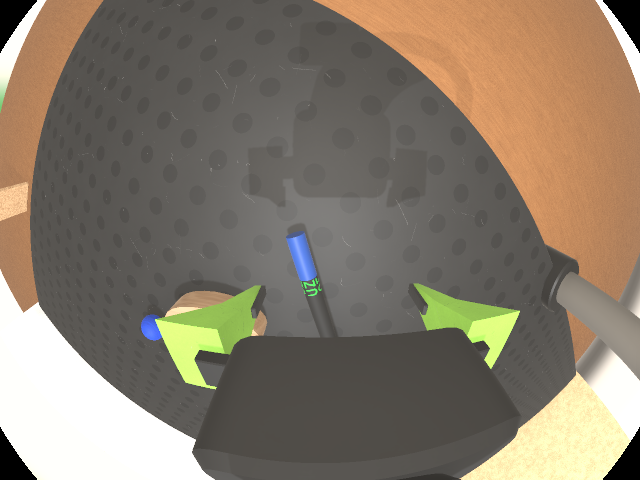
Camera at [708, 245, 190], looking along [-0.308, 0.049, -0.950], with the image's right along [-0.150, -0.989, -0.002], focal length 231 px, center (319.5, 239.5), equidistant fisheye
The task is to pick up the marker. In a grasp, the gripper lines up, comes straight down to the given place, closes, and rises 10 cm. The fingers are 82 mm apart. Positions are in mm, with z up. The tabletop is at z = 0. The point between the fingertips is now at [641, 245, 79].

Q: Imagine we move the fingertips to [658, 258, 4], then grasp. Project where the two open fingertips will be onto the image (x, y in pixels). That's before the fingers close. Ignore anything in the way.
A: [266, 229] and [363, 229]

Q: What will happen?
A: A finger catches its edge, and pushes it aside.

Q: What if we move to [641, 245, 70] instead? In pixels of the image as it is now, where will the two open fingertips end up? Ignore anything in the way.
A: [269, 281] and [403, 280]

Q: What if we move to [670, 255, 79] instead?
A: [235, 244] and [390, 244]
